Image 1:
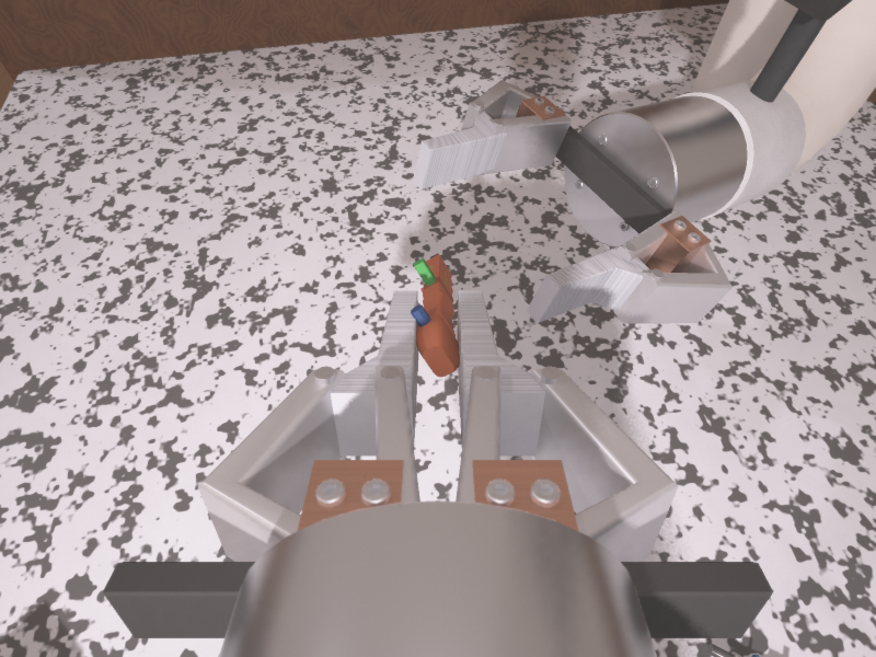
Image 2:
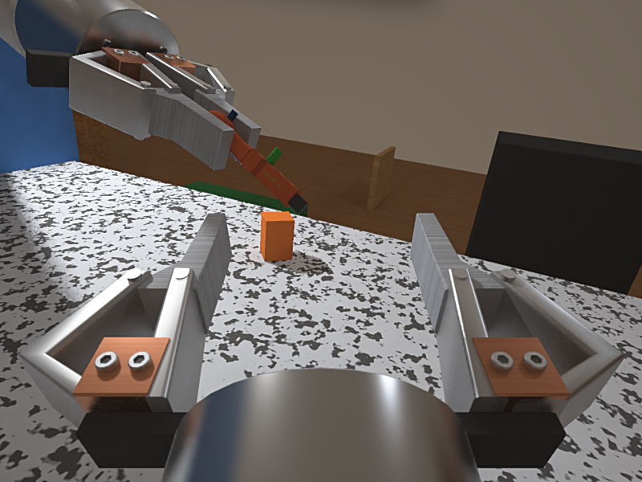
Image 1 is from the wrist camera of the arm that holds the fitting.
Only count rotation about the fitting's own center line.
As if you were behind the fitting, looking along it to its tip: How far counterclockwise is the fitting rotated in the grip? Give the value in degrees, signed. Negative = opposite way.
30

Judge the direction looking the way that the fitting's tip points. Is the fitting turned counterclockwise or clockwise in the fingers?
counterclockwise

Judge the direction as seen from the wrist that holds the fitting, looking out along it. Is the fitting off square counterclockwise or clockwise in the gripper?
counterclockwise
